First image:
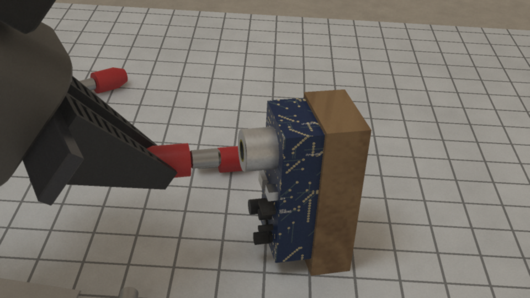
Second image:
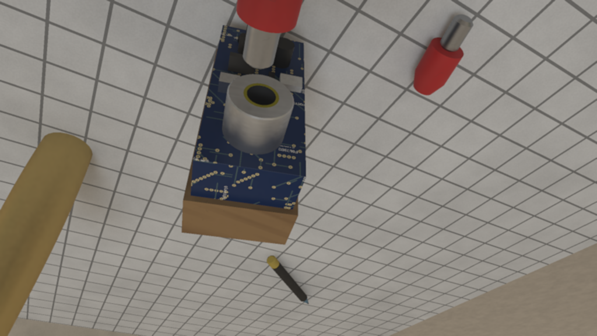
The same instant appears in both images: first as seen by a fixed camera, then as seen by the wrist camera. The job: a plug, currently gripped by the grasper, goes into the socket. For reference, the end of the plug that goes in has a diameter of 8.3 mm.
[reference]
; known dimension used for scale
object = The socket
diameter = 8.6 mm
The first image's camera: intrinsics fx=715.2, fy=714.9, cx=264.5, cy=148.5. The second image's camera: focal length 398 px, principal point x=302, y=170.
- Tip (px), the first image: x=220, y=157
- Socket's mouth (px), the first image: x=241, y=150
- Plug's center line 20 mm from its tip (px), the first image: x=175, y=160
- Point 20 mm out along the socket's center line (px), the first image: x=198, y=154
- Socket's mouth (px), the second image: x=261, y=95
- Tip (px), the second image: x=257, y=62
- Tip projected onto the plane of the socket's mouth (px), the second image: x=251, y=92
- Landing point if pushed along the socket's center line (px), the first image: x=243, y=155
